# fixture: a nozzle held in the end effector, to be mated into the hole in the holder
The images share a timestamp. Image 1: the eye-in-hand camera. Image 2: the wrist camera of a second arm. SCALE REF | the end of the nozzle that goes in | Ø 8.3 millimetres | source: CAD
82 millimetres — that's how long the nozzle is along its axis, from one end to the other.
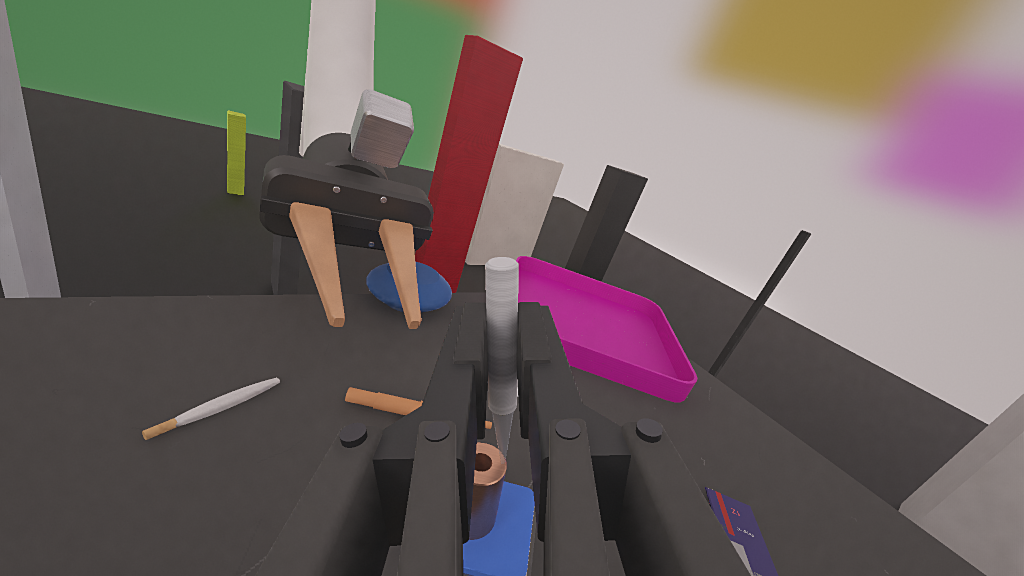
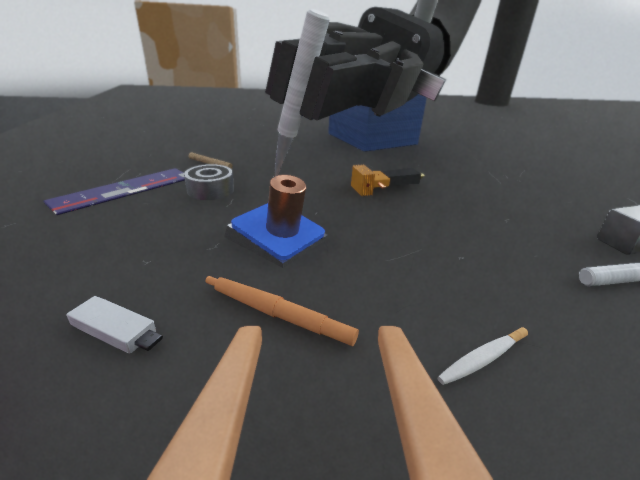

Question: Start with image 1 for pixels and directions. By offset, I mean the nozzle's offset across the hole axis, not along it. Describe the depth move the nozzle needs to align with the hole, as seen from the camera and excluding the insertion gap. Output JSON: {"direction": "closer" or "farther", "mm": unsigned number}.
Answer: {"direction": "closer", "mm": 1.7}
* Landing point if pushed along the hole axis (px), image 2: x=274, y=178
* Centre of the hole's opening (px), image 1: x=481, y=462
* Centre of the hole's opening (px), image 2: x=288, y=183
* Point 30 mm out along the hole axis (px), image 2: x=295, y=130
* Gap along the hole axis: 0.3 mm

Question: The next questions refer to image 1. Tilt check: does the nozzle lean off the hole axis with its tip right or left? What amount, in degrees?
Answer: Right, 9 deg

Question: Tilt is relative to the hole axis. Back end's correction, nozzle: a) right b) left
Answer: a
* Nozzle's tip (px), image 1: x=503, y=462
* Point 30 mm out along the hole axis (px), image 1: x=491, y=400
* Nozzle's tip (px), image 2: x=275, y=177

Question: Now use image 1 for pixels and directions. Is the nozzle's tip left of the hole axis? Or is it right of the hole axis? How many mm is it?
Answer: Right, 8.3 mm

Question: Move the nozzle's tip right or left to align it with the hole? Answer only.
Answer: Left
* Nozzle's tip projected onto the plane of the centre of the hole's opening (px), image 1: x=502, y=462

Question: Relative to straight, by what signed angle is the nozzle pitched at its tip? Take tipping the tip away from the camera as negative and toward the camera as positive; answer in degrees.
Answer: -2°

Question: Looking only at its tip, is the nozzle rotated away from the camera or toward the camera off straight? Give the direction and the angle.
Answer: Away from the camera, 2°

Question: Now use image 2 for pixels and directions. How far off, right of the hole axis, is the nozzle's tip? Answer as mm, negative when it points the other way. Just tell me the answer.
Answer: -7.7

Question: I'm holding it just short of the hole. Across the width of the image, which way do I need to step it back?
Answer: To the right.
